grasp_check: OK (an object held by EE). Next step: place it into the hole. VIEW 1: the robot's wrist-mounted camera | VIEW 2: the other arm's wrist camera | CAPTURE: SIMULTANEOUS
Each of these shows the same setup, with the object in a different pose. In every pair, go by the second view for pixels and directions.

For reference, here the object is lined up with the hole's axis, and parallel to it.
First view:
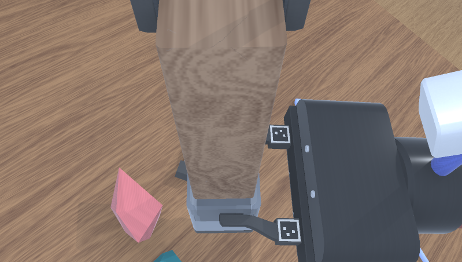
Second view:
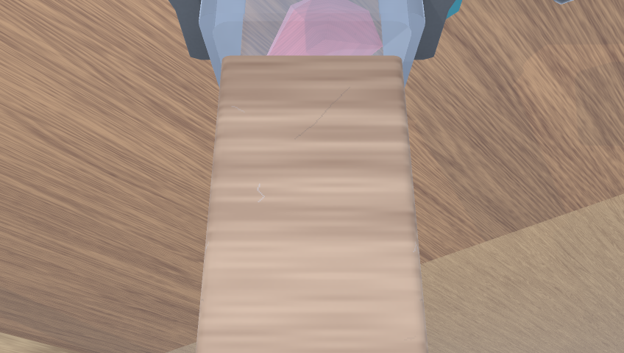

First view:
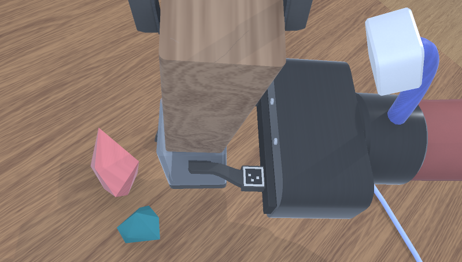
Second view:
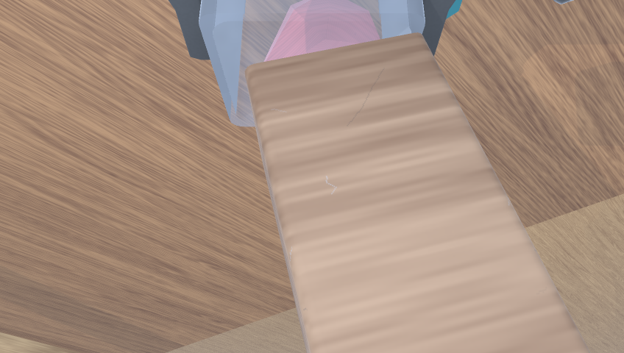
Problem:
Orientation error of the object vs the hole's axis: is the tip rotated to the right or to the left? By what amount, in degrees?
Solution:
14° left
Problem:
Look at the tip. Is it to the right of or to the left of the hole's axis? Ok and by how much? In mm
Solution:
5.6 mm right
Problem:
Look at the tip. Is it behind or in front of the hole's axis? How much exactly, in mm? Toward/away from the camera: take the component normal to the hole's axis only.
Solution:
2.9 mm in front
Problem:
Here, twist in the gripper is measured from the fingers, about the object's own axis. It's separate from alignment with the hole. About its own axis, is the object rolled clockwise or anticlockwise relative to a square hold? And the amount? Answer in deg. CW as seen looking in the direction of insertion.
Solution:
1° clockwise
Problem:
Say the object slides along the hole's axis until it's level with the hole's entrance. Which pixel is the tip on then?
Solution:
(333, 73)
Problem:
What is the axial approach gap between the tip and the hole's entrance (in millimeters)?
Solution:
10.3

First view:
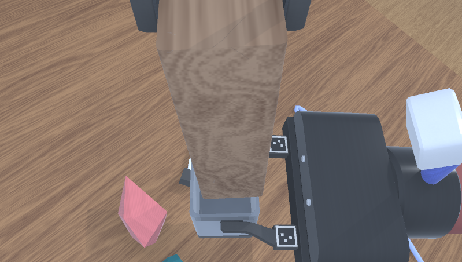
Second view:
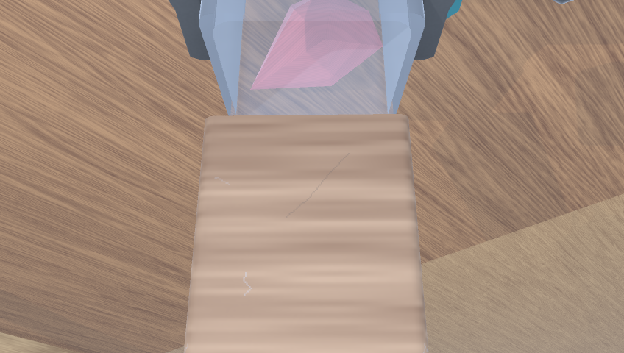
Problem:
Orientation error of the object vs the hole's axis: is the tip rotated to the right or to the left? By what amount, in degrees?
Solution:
0°
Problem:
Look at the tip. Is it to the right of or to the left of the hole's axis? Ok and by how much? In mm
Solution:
0.8 mm left
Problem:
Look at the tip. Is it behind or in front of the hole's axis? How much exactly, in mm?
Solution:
5.5 mm in front
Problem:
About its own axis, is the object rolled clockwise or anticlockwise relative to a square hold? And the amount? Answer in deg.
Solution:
1° anticlockwise
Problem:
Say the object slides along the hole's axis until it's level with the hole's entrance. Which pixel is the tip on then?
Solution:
(309, 68)
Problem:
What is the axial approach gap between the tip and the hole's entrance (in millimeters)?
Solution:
25.1

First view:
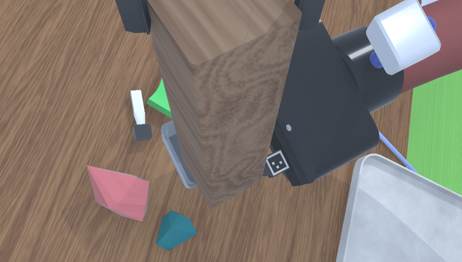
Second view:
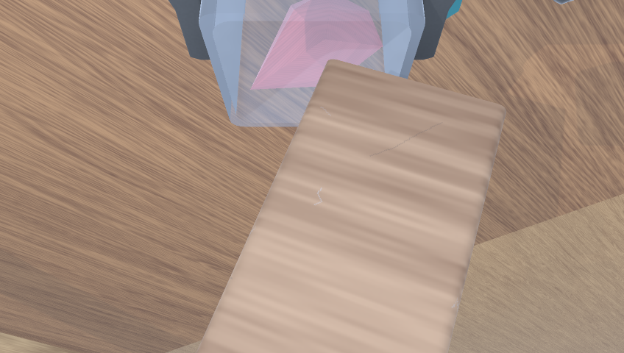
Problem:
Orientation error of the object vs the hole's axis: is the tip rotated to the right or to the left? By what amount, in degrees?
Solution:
20° right
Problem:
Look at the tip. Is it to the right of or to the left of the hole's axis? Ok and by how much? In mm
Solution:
22.9 mm right
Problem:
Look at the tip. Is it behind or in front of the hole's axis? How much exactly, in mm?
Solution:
2.9 mm behind
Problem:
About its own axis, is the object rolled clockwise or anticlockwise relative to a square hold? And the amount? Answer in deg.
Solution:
30° anticlockwise
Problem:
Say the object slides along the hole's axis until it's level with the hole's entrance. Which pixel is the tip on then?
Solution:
(398, 81)
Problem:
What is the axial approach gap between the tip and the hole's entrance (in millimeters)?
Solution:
14.6

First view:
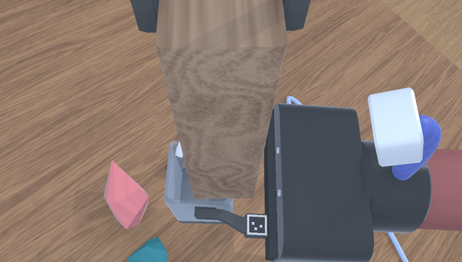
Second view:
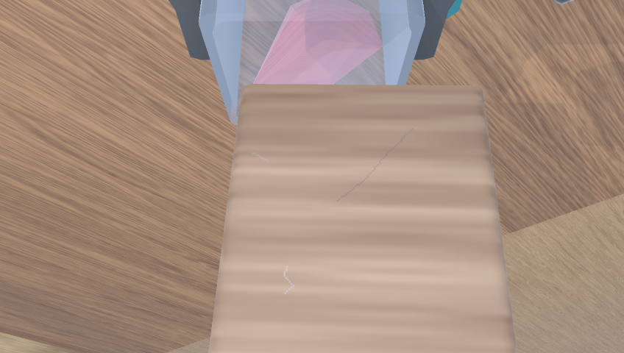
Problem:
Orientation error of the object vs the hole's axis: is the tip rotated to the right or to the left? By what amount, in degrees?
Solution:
2° right
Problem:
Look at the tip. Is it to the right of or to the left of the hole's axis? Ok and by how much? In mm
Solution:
9.9 mm right
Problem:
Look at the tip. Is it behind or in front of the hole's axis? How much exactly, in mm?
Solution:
19.5 mm in front
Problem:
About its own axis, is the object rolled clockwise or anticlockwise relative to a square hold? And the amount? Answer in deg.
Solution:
0°
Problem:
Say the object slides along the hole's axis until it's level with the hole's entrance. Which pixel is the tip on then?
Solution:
(351, 30)
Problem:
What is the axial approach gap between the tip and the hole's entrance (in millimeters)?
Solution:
28.9
